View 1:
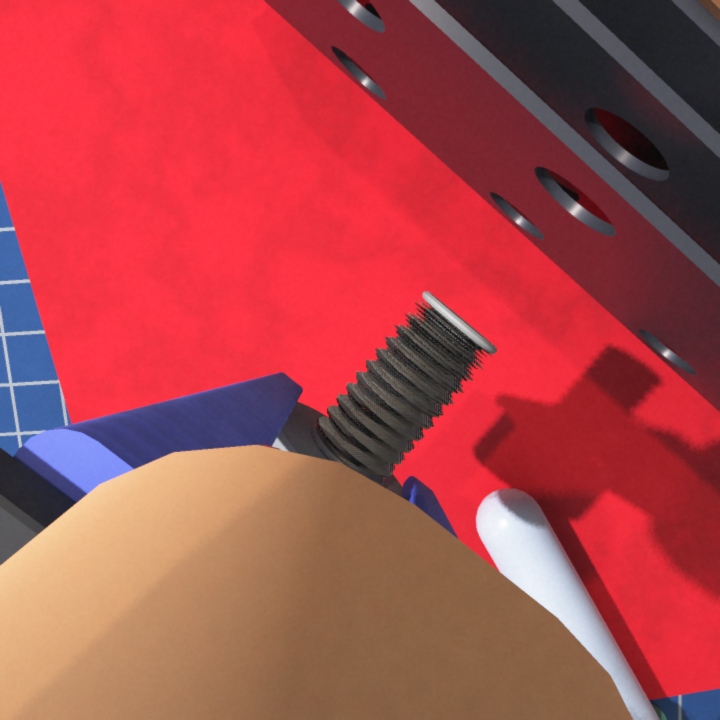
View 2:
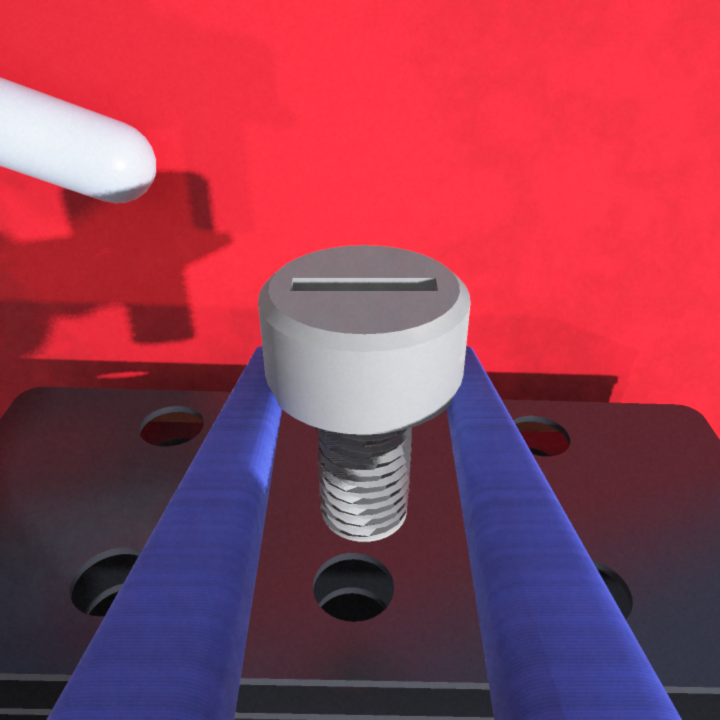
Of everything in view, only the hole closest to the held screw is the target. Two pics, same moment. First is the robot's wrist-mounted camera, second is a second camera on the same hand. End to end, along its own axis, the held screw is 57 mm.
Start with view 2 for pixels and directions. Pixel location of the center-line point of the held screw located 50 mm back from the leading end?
[364, 318]
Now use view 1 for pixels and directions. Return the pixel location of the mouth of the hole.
[574, 201]
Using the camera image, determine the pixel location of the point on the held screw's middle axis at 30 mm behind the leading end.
[369, 429]
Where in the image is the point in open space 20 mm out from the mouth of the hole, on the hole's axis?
[506, 276]
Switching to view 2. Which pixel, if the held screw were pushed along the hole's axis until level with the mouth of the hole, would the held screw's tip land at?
[359, 600]
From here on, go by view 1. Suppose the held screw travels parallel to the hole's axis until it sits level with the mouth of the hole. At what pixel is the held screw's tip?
[574, 195]
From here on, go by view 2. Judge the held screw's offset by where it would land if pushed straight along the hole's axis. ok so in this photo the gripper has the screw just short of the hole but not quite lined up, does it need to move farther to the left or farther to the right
farther to the left
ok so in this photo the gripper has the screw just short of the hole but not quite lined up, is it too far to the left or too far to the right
too far to the right
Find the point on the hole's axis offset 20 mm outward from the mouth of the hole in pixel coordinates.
[355, 532]
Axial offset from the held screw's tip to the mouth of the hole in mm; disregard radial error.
32.7 mm
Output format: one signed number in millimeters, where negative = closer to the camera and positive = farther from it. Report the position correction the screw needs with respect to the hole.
4.3
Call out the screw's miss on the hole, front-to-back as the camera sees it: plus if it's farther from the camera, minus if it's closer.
-4.3 mm
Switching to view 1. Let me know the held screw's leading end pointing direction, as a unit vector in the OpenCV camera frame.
[0.63, -0.76, -0.15]
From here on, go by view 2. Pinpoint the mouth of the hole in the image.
[353, 585]
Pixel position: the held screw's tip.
[364, 509]
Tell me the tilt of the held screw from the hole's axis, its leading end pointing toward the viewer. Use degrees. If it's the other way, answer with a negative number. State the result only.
0
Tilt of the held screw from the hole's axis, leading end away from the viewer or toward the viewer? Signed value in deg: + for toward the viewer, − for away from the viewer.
0
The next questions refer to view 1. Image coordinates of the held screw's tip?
[462, 319]
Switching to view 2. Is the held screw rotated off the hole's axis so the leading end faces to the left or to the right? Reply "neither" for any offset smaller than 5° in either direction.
neither
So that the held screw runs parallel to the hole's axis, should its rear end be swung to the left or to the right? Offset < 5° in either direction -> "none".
none
